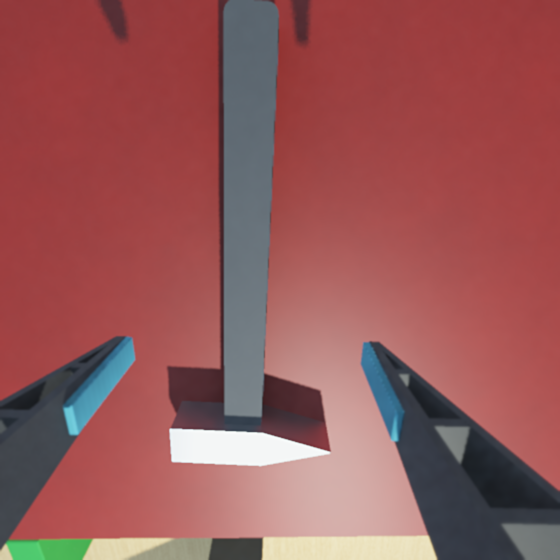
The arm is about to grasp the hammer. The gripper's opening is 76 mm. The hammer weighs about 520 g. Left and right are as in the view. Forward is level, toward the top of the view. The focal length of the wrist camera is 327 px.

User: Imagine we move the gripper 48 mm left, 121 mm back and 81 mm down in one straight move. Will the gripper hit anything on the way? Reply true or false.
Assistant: true

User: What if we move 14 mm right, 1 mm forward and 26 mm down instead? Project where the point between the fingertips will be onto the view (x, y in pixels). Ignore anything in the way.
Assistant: [288, 315]

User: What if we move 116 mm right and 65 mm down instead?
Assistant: [482, 285]
